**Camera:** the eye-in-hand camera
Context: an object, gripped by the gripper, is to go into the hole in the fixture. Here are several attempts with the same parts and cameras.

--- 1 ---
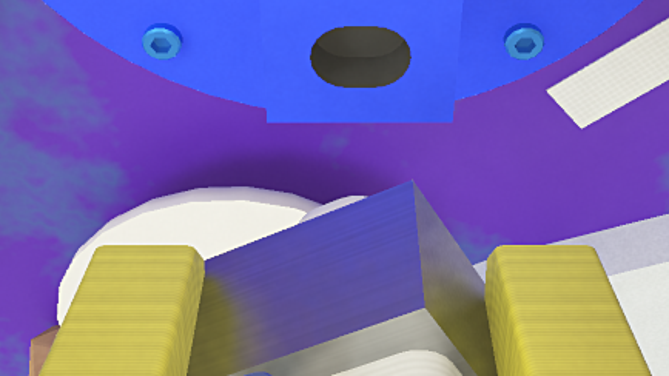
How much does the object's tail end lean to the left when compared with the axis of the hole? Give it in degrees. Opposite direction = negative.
0.0
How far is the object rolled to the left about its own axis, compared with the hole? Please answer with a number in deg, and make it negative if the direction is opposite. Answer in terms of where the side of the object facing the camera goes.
28.6
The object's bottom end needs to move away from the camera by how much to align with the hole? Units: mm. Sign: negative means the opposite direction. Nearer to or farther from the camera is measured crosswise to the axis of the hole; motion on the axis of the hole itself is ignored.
-1.1

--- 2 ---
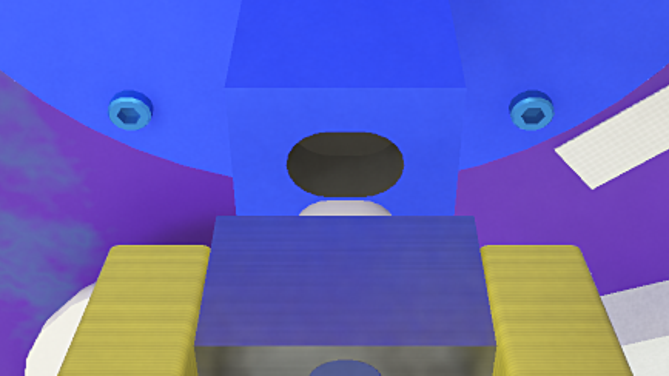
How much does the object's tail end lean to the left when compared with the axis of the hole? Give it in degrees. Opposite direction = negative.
0.0
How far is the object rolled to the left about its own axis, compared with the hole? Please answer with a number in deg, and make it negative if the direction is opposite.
0.0
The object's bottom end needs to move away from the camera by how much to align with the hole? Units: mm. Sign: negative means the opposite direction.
0.0

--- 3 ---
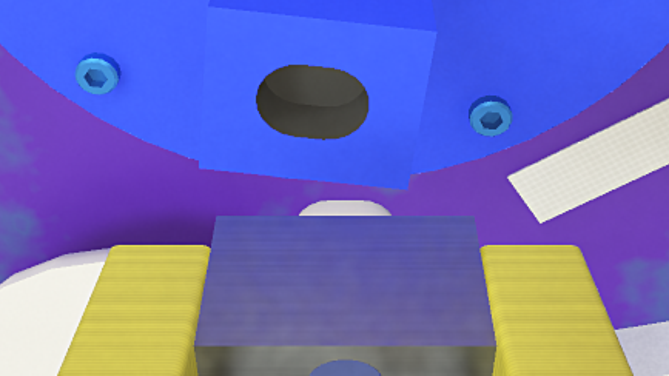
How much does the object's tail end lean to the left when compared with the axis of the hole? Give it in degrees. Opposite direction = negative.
-1.3
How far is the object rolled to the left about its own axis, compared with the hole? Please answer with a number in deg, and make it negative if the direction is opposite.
6.6
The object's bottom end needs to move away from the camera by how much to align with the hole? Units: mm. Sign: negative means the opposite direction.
-4.5

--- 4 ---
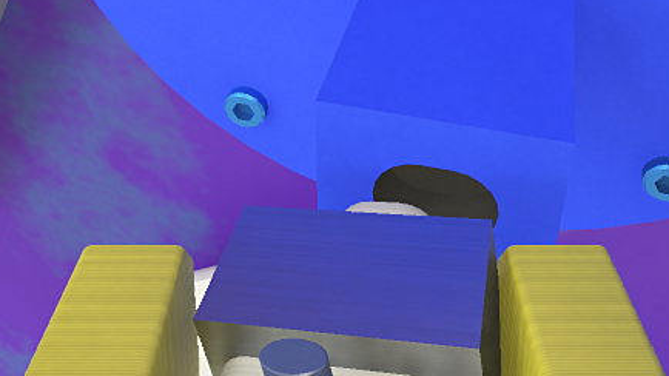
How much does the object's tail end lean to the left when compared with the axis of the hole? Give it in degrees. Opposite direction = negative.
-0.5
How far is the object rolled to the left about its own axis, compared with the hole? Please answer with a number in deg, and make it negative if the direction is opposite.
9.7
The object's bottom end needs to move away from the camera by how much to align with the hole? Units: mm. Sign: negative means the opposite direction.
-1.6
